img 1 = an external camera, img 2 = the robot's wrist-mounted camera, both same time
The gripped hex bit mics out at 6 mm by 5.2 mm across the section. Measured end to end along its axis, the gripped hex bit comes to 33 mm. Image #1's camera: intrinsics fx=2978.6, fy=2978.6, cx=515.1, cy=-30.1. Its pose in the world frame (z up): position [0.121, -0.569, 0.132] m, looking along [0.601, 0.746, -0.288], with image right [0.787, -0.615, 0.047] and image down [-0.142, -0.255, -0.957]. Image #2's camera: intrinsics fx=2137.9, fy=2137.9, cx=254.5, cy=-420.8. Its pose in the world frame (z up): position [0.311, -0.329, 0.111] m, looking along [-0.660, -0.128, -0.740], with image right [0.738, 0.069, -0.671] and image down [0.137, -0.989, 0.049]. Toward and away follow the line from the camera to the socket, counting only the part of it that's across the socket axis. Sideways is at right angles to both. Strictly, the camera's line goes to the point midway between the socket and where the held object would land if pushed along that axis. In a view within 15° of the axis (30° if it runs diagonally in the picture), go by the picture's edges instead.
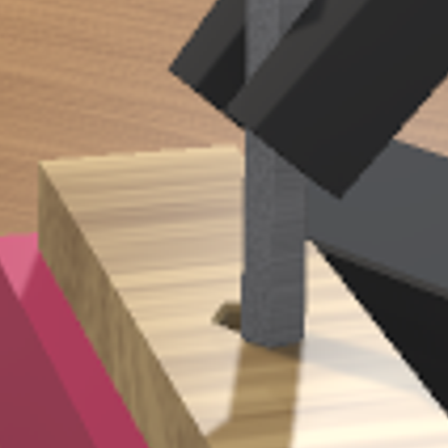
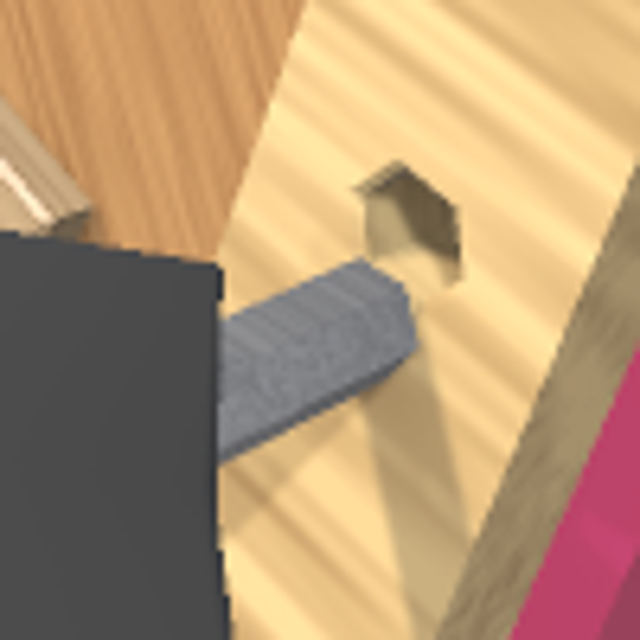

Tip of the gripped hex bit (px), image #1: (272, 335)
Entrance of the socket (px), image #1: (256, 316)
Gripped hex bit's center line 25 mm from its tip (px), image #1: (280, 52)
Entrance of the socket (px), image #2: (405, 239)
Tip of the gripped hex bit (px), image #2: (377, 315)
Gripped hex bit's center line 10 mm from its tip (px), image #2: (241, 381)
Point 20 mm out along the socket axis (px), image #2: (112, 371)
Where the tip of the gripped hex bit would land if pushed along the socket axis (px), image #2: (379, 314)
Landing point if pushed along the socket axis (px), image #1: (272, 337)

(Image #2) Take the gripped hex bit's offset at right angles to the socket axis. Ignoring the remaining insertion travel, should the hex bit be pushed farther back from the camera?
No.

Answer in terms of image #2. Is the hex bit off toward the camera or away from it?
away

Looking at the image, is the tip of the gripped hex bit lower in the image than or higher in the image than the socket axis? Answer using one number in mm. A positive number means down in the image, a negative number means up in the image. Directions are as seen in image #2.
+2.7

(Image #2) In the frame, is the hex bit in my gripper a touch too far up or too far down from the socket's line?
down

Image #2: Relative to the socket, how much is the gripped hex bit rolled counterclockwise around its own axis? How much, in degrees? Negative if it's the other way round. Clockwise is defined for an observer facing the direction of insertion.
+10

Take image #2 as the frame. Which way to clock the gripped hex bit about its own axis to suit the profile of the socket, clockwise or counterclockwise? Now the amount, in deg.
Clockwise, 10°

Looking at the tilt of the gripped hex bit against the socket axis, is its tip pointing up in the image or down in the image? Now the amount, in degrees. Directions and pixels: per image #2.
0°

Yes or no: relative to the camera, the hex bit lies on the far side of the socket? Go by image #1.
No

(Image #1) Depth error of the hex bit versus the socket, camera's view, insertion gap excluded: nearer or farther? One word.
nearer
